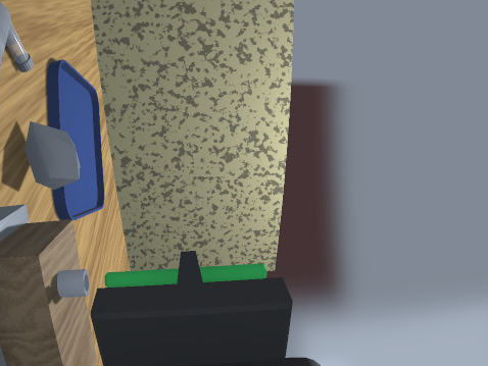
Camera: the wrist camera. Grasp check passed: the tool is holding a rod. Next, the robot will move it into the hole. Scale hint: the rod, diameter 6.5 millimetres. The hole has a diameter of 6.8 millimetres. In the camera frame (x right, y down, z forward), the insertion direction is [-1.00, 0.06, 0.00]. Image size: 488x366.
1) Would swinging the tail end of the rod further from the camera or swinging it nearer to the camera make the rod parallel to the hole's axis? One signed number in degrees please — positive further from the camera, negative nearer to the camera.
0.0
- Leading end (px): (105, 280)
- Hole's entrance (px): (86, 282)
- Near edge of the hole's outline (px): (84, 282)
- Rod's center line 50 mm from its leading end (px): (230, 273)
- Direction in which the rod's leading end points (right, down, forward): [-1.00, 0.06, 0.00]
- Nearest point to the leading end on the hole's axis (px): (105, 281)
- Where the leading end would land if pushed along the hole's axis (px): (86, 281)
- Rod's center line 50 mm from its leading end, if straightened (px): (230, 273)
